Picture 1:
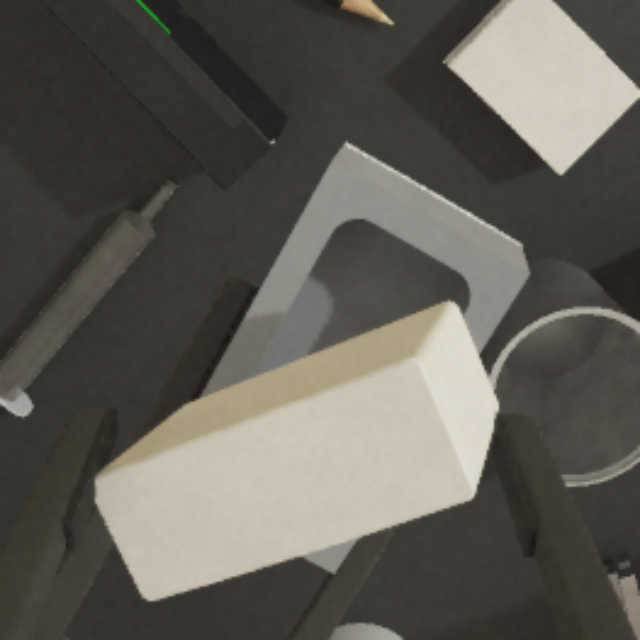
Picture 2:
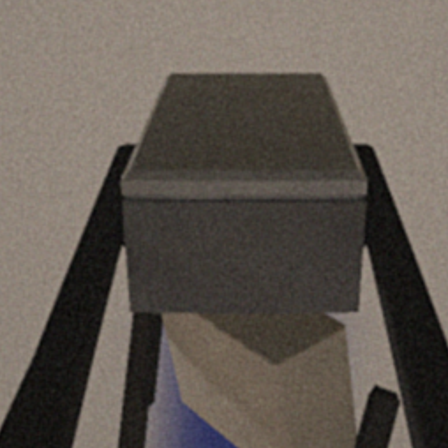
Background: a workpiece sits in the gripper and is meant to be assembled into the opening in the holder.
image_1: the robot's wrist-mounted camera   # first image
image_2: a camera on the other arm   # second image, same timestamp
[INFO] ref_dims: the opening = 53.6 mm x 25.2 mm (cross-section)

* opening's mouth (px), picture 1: [333, 381]
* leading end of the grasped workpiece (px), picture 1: [335, 409]
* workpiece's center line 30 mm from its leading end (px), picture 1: [280, 478]
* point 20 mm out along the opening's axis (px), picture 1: [319, 426]
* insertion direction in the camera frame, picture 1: [0.14, -0.30, 0.94]
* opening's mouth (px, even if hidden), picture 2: [245, 228]
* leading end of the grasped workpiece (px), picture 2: [242, 303]
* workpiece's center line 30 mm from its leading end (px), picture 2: [261, 411]
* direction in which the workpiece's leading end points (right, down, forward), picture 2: [-0.14, -0.95, -0.27]
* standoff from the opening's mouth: 19.1 mm
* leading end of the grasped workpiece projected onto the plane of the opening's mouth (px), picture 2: [241, 221]
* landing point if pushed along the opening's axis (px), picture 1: [347, 367]
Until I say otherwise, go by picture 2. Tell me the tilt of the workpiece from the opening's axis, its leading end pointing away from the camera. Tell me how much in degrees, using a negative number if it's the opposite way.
0
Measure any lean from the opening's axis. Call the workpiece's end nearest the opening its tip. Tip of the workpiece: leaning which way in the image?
Left
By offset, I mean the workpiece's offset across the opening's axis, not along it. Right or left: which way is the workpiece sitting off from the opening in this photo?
left
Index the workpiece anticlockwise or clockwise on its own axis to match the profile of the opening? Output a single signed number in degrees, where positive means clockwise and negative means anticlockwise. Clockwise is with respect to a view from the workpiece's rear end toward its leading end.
-36
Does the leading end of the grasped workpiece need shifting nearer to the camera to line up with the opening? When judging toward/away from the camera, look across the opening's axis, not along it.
yes
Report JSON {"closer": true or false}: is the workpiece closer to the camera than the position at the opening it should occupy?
{"closer": false}
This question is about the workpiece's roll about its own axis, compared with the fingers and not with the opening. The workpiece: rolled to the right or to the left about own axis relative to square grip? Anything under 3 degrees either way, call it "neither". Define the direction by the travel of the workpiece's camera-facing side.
left
